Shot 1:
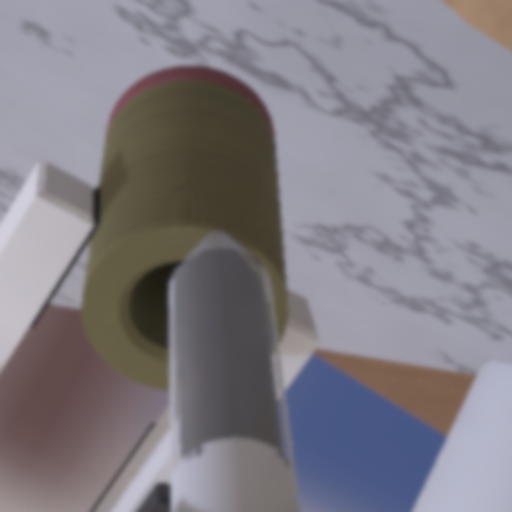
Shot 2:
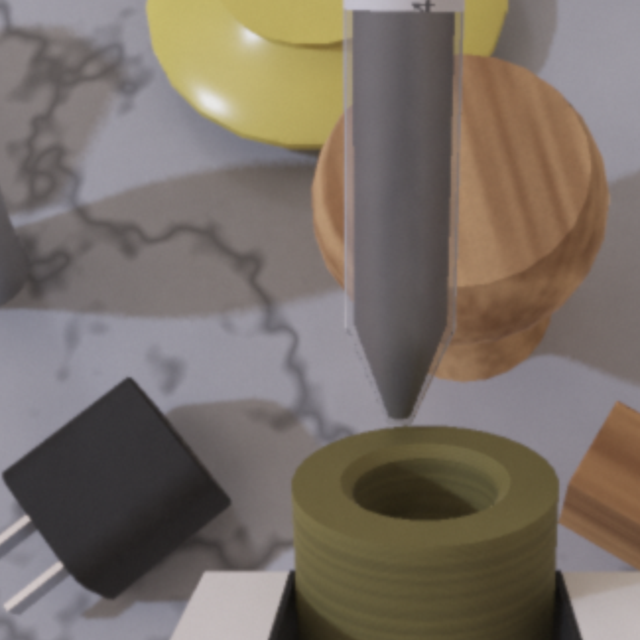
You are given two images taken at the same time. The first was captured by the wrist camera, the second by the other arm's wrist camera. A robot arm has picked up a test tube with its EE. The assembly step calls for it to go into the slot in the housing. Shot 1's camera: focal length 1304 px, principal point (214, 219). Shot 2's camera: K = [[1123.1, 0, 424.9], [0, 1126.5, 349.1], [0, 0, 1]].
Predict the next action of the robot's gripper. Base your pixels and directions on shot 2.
Swing the test tube's rear end 2 degrees toward the camera, pivoting on its tip. Shift the test tube 3.3 mm right and 15.1 mm toward the camera. Then slide it straight in.
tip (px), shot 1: (217, 241)
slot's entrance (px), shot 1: (185, 312)
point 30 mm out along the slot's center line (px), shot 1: (180, 442)
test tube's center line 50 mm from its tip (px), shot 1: (232, 466)
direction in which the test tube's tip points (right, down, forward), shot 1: [-0.03, -0.52, 0.85]
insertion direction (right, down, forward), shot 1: [0.00, -0.54, 0.84]
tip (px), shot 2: (399, 420)
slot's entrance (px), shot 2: (425, 479)
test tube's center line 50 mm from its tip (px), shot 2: (403, 38)
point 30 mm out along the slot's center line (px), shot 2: (425, 242)
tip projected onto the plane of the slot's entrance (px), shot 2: (399, 429)
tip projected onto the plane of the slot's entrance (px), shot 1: (217, 236)
